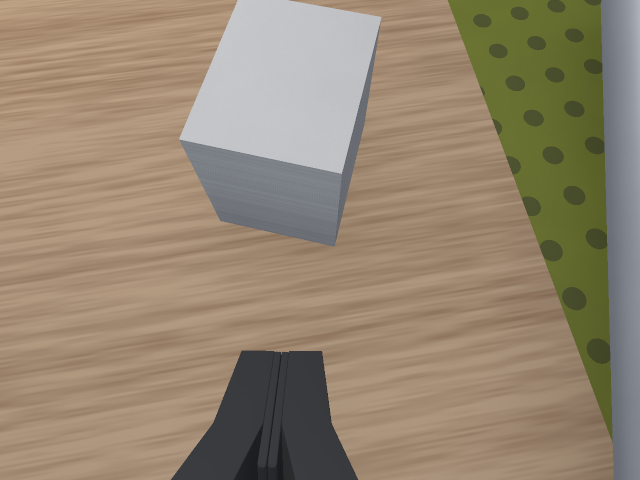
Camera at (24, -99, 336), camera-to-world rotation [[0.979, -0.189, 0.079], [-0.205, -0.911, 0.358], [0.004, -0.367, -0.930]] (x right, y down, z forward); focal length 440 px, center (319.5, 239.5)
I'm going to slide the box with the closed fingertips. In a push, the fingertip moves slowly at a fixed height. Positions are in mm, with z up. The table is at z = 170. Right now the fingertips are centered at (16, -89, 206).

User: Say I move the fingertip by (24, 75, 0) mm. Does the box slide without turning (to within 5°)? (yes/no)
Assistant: no

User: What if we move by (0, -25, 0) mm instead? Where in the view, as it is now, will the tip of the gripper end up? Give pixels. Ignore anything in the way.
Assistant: (299, 476)

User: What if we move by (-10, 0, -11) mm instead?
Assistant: (252, 390)

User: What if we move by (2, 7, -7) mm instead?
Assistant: (285, 357)
